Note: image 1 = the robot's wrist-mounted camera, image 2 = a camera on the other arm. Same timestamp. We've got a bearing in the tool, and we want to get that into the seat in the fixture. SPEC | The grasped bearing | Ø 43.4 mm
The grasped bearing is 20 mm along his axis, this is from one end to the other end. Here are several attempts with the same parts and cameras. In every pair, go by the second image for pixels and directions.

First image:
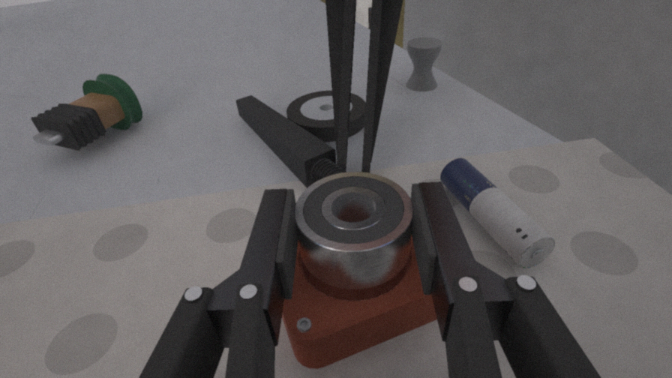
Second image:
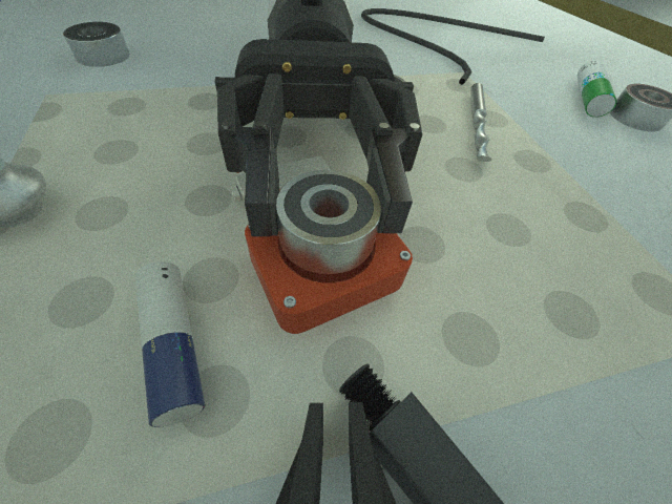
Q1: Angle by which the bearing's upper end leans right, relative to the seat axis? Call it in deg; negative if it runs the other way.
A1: 0
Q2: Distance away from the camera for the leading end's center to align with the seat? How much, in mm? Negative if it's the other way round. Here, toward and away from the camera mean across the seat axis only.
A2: 0.1
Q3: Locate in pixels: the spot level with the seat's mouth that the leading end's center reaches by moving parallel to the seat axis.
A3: [326, 241]

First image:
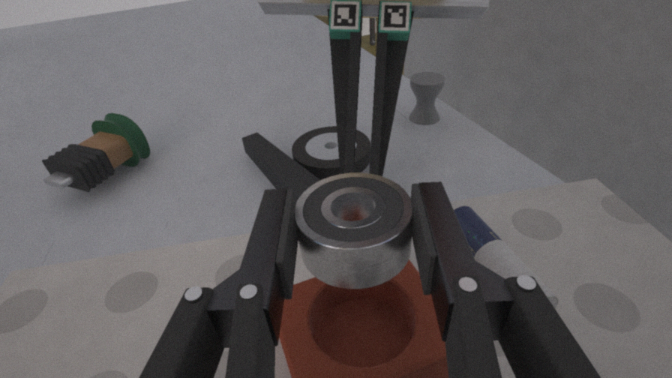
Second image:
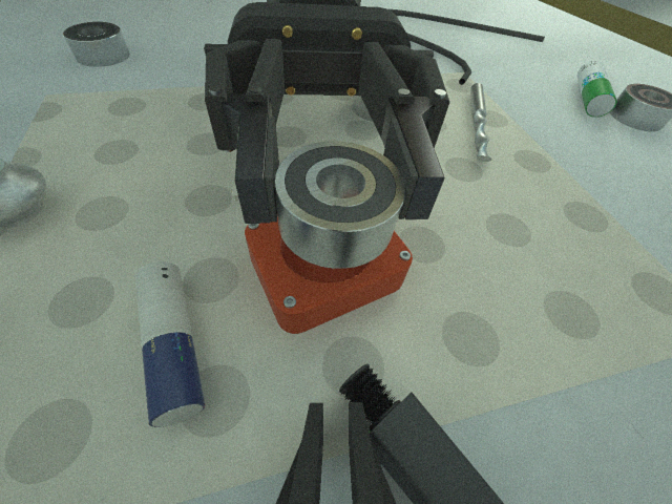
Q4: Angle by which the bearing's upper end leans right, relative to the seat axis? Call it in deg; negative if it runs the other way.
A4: 1
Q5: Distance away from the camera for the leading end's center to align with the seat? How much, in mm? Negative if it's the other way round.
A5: 12.4
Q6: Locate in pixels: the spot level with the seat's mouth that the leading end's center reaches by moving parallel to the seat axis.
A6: [331, 263]

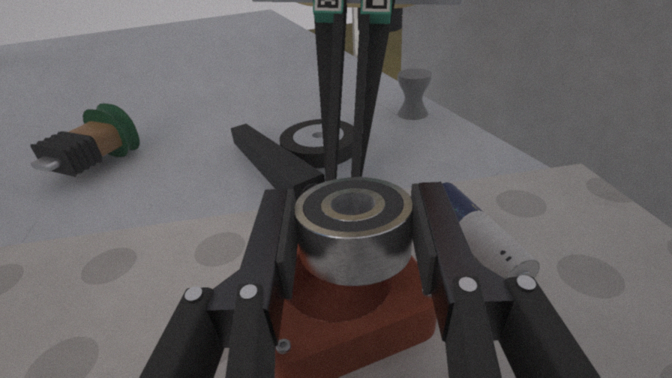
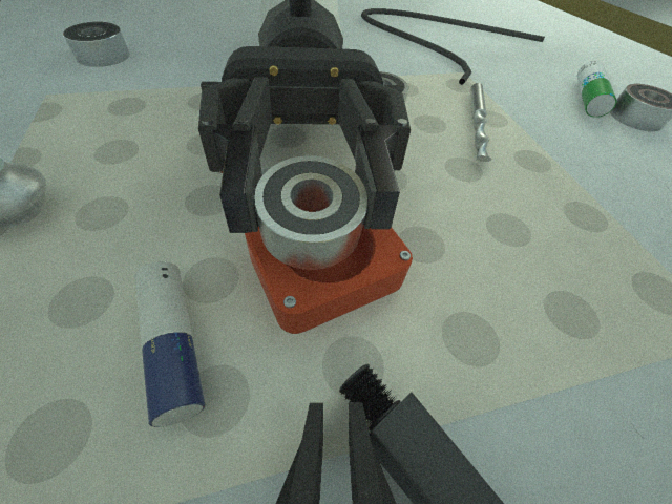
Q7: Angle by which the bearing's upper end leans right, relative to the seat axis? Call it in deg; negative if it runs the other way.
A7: 1
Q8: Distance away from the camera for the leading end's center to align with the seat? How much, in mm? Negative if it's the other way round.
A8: 2.2
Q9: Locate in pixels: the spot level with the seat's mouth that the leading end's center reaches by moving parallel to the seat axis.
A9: [311, 244]
